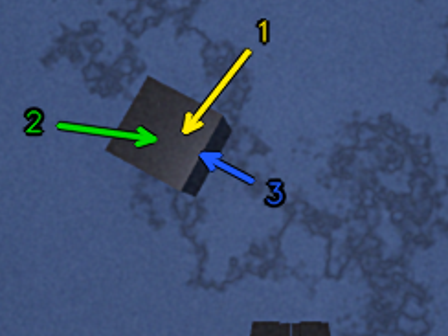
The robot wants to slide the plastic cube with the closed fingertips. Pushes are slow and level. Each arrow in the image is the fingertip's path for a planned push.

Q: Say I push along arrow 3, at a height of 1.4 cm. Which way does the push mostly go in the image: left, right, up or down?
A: left

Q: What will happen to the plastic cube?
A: It slides along with almost no turn.
